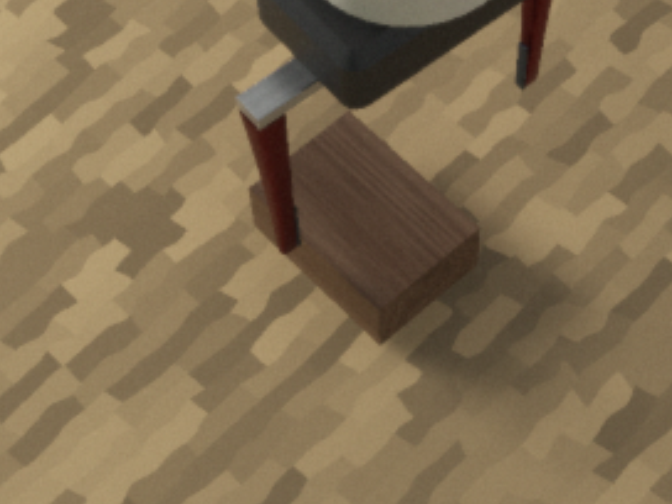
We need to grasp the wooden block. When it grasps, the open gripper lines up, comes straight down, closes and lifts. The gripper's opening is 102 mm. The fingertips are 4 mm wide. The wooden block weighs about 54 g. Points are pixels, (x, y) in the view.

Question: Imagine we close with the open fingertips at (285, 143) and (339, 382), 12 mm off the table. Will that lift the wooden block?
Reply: No.
